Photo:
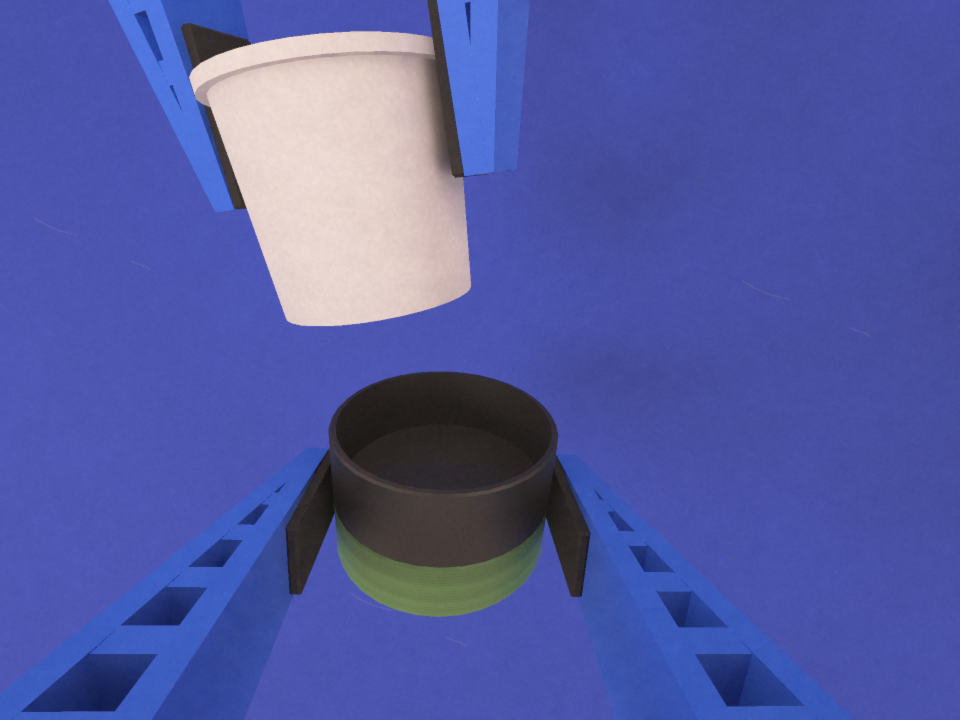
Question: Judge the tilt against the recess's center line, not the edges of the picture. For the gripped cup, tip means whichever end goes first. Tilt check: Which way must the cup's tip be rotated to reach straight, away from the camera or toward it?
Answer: The tip must be rotated 5° away from the camera.
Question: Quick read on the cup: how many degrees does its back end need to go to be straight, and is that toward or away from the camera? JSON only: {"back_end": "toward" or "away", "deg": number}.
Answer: {"back_end": "toward", "deg": 5}
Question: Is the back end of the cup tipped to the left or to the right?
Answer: left
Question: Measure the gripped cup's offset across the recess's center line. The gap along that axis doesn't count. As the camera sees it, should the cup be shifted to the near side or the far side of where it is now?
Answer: the near side
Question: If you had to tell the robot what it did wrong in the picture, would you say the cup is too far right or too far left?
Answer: I'd say it's too far left.
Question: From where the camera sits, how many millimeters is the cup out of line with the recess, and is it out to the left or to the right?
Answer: 12 mm, to the left
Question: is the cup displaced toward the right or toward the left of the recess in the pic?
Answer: toward the left
